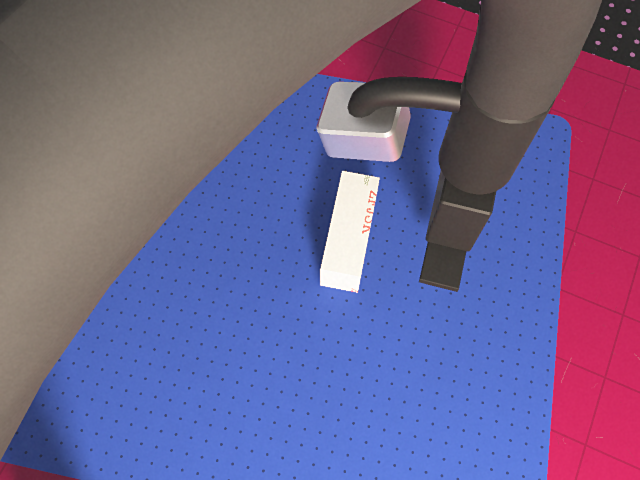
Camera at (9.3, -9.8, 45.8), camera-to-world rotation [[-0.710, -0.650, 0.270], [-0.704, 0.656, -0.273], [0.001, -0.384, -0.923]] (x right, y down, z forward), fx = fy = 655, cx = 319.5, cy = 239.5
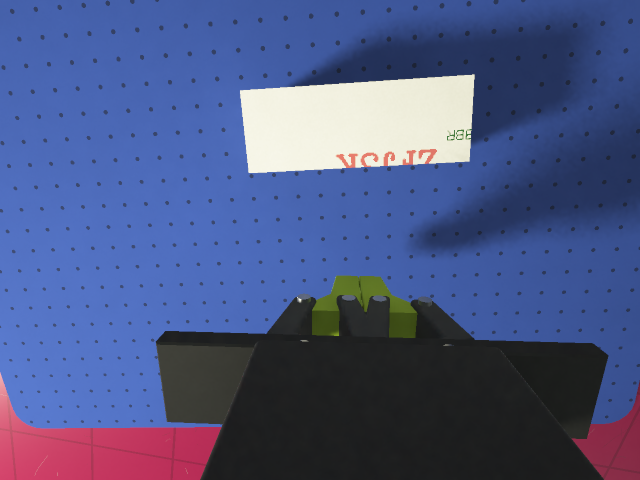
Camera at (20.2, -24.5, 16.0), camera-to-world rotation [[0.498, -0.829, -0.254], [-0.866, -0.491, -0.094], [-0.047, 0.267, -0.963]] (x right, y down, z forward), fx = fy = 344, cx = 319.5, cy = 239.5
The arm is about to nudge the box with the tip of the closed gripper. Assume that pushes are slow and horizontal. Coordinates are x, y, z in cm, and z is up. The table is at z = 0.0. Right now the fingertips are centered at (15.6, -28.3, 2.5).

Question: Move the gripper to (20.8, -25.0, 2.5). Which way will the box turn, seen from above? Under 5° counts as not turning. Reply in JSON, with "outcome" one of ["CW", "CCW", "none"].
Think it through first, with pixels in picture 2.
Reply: The push goes from (358, 287) to (354, 136).
In picture 2, it goes mostly up.
The center of mass is at (353, 128).
The push's line passes through the center of mass.
Pushing up, through the center of mass, slides it with almost no turn.
Answer: {"outcome": "none"}

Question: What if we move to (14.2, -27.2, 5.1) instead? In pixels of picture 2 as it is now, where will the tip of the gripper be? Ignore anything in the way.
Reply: (313, 334)

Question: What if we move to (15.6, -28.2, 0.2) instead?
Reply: (352, 267)

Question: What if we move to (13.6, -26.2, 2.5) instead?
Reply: (292, 302)

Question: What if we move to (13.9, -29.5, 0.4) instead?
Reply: (358, 310)

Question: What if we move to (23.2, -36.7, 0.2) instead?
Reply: (601, 225)

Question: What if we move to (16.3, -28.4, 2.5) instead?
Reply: (369, 277)
